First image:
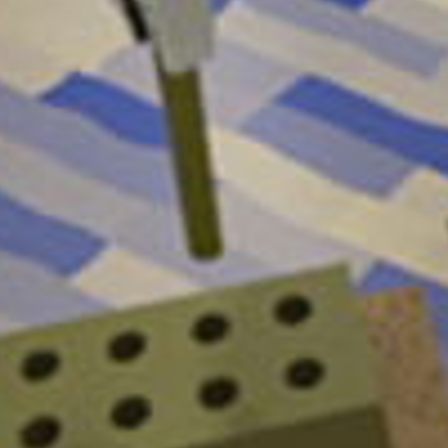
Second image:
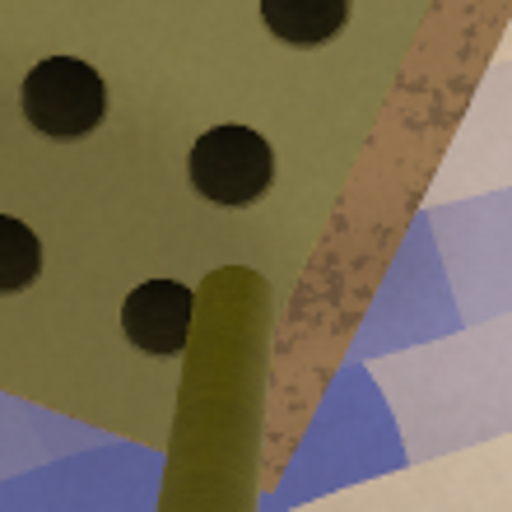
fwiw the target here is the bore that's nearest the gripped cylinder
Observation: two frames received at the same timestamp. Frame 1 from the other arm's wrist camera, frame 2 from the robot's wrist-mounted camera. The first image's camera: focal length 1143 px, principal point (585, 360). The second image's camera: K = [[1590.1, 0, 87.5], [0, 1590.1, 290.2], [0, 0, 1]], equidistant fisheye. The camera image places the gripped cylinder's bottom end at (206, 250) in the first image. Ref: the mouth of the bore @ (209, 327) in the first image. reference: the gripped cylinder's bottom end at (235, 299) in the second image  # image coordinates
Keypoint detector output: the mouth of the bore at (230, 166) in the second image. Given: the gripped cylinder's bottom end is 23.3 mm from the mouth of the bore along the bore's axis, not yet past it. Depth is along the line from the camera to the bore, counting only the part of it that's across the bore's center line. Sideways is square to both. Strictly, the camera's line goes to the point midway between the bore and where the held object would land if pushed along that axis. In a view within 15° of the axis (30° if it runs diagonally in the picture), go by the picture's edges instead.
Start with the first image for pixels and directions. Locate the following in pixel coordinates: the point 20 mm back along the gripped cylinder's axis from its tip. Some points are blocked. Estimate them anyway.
(195, 186)
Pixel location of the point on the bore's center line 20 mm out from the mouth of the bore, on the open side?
(186, 273)
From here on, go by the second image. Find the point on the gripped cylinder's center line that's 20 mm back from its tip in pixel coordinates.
(220, 415)
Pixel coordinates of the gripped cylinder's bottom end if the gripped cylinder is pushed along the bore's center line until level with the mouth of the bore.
(232, 216)
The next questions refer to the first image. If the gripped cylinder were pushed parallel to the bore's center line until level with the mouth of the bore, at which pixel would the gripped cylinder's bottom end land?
(231, 315)
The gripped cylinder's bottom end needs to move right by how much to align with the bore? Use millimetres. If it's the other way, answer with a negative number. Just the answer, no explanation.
-6
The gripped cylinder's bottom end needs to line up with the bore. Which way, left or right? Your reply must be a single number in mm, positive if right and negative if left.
-6
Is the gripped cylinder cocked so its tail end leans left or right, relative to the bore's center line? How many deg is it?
8.1° right
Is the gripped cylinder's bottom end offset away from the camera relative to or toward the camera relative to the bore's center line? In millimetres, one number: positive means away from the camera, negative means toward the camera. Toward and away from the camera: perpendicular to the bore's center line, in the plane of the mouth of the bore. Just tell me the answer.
2
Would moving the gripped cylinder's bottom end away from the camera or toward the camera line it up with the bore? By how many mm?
2 mm toward
